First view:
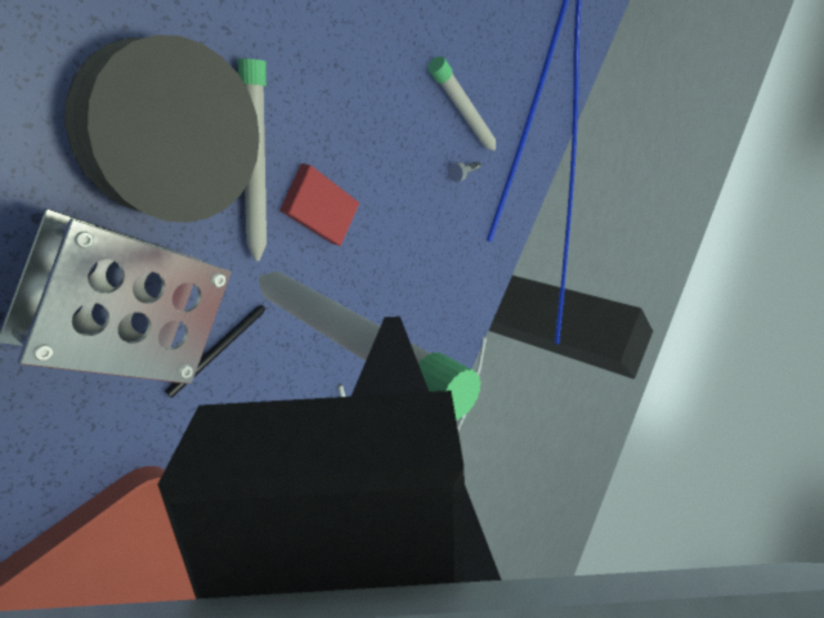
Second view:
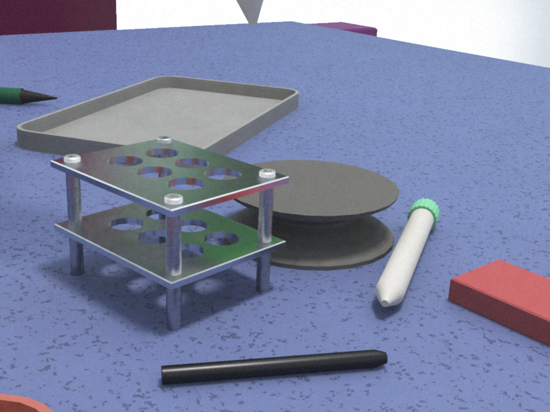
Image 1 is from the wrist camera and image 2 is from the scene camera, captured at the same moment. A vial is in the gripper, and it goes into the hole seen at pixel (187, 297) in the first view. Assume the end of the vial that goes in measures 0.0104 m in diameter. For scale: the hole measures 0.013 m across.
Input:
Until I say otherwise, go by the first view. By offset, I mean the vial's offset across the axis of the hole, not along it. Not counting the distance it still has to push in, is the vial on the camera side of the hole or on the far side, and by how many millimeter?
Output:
On the camera side, 7.8 mm.
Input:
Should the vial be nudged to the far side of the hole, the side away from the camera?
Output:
Yes
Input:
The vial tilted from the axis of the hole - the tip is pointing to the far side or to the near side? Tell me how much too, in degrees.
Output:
Far side, 6°
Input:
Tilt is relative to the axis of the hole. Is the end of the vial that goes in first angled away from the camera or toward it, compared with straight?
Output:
away
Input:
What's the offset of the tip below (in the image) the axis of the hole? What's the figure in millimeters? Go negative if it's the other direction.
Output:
-17.9
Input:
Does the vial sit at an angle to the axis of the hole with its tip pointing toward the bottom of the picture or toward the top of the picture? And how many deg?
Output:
Up, 6°
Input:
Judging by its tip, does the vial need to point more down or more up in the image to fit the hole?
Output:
down
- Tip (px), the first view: (261, 278)
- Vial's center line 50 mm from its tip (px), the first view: (341, 325)
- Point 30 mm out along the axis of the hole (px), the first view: (227, 316)
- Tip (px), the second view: (253, 24)
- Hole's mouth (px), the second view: (222, 174)
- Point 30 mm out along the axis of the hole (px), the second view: (224, 89)
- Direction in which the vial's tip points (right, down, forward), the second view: [0.11, 0.94, 0.32]
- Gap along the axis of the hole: 49.6 mm
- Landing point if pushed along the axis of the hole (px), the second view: (248, 160)
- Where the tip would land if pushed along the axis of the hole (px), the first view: (189, 251)
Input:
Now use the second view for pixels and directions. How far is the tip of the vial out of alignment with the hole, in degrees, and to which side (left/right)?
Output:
8 degrees, right
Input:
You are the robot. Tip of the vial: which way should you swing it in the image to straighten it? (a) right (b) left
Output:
b
